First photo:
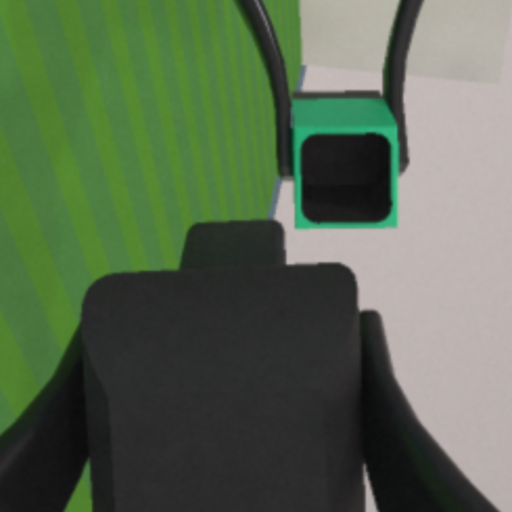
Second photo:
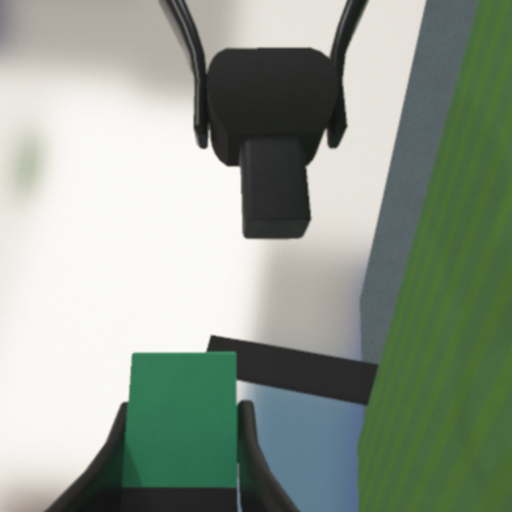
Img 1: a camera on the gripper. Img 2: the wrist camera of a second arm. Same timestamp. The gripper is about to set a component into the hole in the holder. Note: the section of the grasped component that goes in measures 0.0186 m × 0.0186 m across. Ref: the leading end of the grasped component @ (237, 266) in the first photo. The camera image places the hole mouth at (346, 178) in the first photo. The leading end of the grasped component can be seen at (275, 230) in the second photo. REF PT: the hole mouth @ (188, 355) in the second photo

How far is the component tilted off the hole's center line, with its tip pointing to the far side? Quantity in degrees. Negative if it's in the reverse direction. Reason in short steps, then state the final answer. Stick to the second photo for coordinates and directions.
Tip at (275, 230)
50 mm back along its center line: (266, 83)
If it were straight, that would be at (268, 81)
The difference has a component of 1.7 px to the far side
At about 1.69 px/mm, that's 1.7 / 1.69 = 1.0 mm
Its back end leans asin(1.0 / 50) = 1° that way, so its tip points to the near side
Answer: -1
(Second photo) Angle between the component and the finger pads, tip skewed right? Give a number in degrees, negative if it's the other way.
1
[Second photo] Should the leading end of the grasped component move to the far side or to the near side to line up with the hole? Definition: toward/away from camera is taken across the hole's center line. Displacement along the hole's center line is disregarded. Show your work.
The second photo: tip at (275, 230), hole at (188, 355)
The first photo: tip at (237, 266), hole at (346, 178)
Let g be the gap along the axis, d the offset away from the second photo's camera, and s the offset to the right in the second photo
s ≈ 23.5 mm
In the second photo it looks 33.1 mm out along the axis: 1.0 g - 0.06 d + 0.01 s = 33.1
In the first photo it looks 11.1 mm out along the axis: 0.34 g + 0.92 d - 0.2 s = 11.1
Solving: g = 33.2 mm, d = 4.9 mm
Answer: Near side
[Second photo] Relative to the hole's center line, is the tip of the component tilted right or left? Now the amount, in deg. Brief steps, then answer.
Tip at (275, 230)
50 mm back along its center line: (266, 83)
If it were straight, that would be at (268, 81)
The difference has a component of 2.5 px left
At about 3.07 px/mm, that's 2.5 / 3.07 = 0.8 mm
Its back end leans asin(0.8 / 50) = 1° that way, so its tip points right
Answer: Right, 1°
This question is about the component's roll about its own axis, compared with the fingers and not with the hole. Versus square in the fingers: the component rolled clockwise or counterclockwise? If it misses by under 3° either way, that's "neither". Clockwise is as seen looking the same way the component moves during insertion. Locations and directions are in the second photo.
neither
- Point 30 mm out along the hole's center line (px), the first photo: (358, 232)
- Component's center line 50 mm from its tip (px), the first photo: (222, 449)
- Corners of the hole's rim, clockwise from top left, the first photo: (299, 133), (391, 132), (392, 223), (301, 224)
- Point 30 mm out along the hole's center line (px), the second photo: (191, 237)
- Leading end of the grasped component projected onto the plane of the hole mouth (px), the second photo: (281, 356)
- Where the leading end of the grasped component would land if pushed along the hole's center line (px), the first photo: (245, 200)
